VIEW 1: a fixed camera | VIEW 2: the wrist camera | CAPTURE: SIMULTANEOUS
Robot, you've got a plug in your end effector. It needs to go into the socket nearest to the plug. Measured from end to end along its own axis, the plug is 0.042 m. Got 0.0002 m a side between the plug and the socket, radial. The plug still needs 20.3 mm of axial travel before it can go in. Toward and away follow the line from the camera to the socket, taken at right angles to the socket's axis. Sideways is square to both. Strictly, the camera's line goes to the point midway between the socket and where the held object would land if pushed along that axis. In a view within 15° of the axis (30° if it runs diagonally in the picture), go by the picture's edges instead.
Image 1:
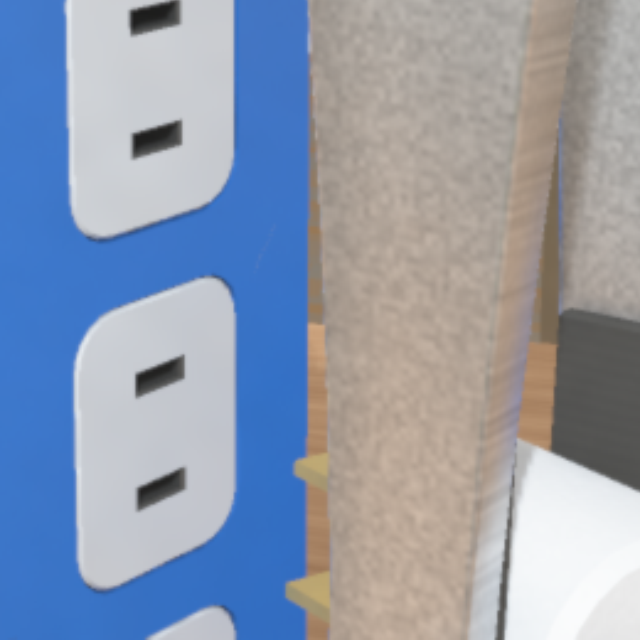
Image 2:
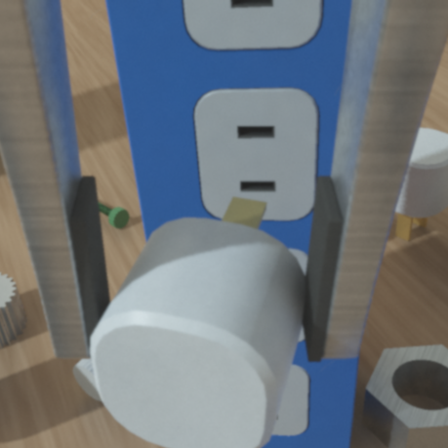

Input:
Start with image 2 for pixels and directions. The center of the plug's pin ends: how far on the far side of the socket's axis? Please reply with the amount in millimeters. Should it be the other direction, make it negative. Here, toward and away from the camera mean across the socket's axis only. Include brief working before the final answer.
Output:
Image 2: leading end at (248, 229), socket at (256, 160)
Image 1: leading end at (311, 521), socket at (160, 433)
Let g be the gap along the axis, d the offset away from image 2's camera, and s the offset to the right in image 2
s ≈ 0.3 mm
In image 2 it looks 12.9 mm out along the axis: 0.5 g + 0.86 d = 12.9
In image 1 it looks 16.7 mm out along the axis: 0.78 g + 0.24 d + 0.58 s = 16.7
Solving: g = 20.2 mm, d = 3.3 mm
So: 3.3

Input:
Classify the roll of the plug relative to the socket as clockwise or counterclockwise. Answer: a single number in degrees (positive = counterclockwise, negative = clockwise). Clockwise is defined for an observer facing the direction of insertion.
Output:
-4

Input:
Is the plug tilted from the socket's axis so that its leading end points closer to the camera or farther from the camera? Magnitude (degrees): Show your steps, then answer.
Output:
Leading end at (248, 229)
30 mm back along its center line: (202, 341)
If it were straight, that would be at (233, 342)
The difference has a component of 4.3 px farther from the camera
At about 4.5 px/mm, that's 4.3 / 4.5 = 1.0 mm
Its rear end leans asin(1.0 / 30) = 2° that way, so its leading end points closer to the camera
So: 2° closer
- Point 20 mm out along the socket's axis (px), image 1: (310, 490)
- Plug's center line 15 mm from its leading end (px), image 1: (421, 581)
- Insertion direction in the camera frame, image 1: [-0.67, -0.14, 0.73]
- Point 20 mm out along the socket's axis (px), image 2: (249, 215)
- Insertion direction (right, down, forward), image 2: [0.13, -0.66, 0.74]
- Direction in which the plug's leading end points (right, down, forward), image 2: [0.29, -0.65, 0.70]
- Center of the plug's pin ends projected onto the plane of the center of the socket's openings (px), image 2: (256, 173)
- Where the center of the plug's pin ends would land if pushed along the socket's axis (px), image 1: (159, 460)

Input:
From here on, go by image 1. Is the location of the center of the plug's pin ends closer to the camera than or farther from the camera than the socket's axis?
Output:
Farther
